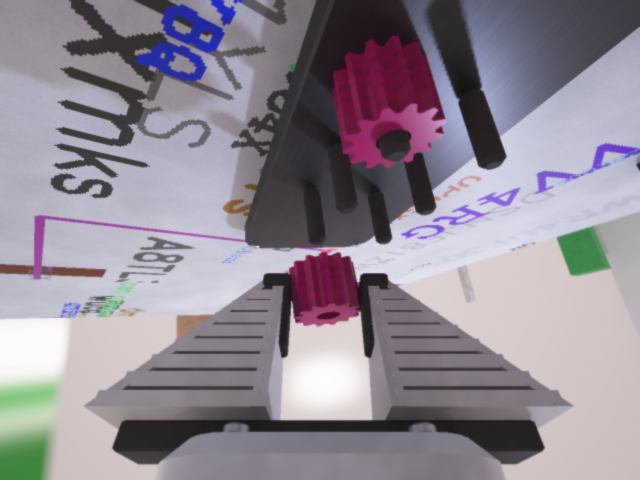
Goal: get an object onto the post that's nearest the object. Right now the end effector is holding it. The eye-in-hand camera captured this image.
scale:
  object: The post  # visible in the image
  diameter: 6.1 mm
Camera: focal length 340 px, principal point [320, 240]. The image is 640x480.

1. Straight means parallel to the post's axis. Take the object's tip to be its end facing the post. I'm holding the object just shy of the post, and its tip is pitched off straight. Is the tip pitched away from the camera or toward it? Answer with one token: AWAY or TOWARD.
AWAY
